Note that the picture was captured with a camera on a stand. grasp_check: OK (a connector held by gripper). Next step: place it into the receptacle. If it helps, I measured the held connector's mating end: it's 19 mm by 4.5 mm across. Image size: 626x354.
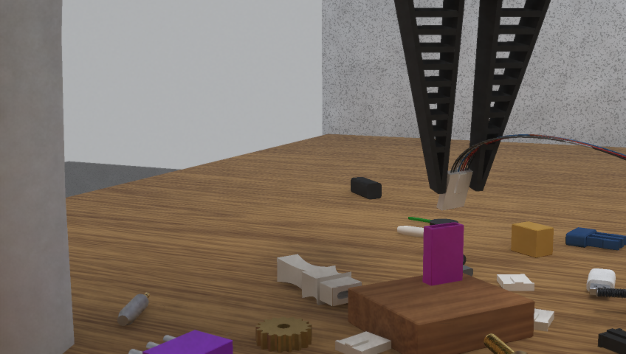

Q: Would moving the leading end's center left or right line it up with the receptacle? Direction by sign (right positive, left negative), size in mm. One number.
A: -3.4
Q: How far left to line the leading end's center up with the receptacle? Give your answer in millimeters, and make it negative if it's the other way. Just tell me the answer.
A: +3.4
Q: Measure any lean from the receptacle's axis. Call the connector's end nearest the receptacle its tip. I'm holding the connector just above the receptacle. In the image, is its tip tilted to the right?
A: No
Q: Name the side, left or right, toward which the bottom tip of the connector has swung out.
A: left
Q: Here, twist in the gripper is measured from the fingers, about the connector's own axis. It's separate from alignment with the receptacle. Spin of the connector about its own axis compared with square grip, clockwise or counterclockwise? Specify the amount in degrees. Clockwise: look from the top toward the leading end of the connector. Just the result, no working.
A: counterclockwise, 19.8°
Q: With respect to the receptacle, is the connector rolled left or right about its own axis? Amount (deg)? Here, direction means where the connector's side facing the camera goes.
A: right, 9.7°
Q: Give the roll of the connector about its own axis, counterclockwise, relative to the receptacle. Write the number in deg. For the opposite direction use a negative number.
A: +9.7
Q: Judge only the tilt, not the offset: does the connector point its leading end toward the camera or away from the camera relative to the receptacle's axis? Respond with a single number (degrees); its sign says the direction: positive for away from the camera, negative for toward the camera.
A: +11.2
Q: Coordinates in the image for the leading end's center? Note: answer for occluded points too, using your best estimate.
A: (450, 207)
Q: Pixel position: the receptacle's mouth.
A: (443, 225)
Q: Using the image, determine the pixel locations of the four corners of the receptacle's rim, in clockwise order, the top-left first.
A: (427, 226), (454, 222), (459, 224), (433, 228)
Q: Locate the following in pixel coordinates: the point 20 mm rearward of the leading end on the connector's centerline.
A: (458, 176)
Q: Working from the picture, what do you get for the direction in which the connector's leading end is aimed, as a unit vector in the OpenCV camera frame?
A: [-0.16, 0.91, 0.38]
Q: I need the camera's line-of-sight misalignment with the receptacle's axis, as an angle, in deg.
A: 77.2°
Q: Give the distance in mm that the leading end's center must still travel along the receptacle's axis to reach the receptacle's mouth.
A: 11.0 mm
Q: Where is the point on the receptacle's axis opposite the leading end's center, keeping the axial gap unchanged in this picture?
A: (444, 207)
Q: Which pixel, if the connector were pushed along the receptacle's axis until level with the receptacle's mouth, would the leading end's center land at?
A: (449, 225)
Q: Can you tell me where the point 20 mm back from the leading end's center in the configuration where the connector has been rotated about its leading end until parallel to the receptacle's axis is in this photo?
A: (450, 173)
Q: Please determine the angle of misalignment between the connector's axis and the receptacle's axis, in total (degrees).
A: 16.3°
